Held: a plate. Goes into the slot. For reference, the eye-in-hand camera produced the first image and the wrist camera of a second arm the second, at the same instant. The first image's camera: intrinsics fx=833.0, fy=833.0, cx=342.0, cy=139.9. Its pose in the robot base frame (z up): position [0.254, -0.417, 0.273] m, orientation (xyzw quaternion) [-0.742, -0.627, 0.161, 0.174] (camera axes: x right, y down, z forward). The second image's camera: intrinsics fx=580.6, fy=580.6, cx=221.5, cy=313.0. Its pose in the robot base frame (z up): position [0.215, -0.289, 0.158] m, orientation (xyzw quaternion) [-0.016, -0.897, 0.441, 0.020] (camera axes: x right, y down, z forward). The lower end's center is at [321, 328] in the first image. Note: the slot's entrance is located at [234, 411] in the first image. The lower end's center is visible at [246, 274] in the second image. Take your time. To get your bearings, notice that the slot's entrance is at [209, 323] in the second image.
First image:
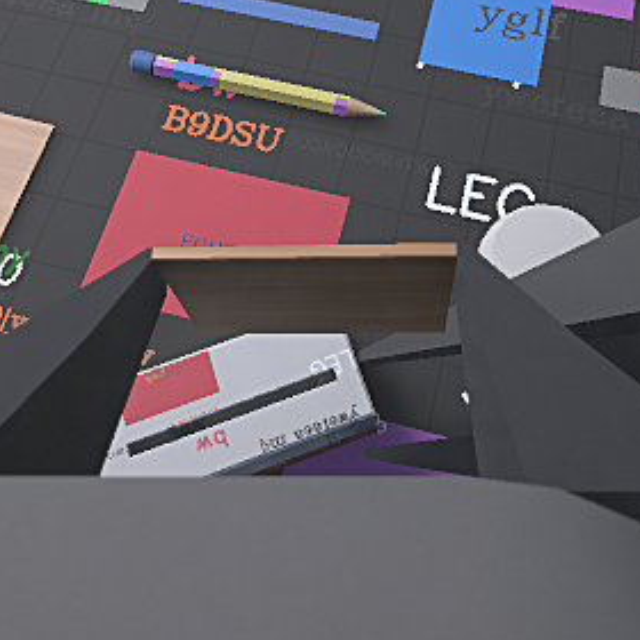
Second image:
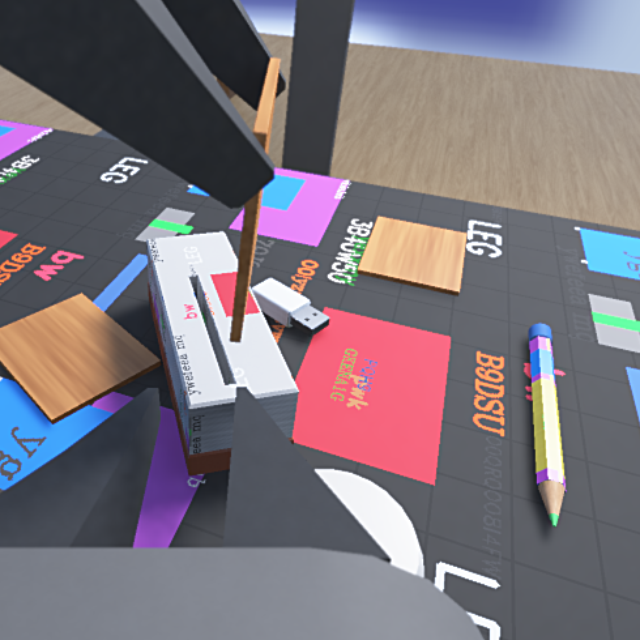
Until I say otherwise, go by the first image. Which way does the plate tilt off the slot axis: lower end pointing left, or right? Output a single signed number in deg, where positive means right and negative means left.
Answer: +1.9

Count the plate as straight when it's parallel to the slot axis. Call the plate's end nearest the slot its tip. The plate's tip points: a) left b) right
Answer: b
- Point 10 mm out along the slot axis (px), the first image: [229, 405]

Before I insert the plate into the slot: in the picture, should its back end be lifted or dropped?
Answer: Dropped

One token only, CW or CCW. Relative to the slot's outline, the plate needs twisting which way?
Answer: CCW
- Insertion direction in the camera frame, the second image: [-0.02, 0.79, 0.61]

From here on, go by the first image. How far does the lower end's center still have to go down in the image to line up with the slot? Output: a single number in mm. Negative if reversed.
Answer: +13

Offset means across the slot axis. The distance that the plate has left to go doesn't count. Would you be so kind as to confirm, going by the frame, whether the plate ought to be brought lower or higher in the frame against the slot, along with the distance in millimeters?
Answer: Lower, 13 mm
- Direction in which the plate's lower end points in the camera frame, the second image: [-0.08, 0.81, 0.59]
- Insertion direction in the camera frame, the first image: [0.02, 0.46, 0.89]
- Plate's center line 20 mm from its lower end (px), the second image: [254, 205]
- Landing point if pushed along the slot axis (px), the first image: [327, 363]
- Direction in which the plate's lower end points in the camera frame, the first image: [0.05, 0.51, 0.86]
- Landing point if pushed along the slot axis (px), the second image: [240, 379]
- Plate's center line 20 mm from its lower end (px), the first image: [315, 300]

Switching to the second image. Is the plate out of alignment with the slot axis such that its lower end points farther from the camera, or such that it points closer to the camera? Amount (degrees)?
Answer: 1.7 deg closer

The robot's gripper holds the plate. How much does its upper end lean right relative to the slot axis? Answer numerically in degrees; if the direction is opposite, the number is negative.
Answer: +3.3

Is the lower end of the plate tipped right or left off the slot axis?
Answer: Left
